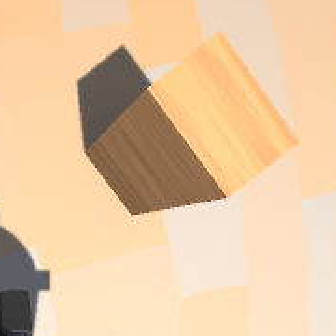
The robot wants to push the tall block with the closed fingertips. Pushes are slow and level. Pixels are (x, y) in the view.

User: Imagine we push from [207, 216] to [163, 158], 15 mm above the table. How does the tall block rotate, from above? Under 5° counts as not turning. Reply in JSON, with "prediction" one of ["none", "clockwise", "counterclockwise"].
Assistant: {"prediction": "counterclockwise"}

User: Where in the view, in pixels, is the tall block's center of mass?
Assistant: [163, 148]
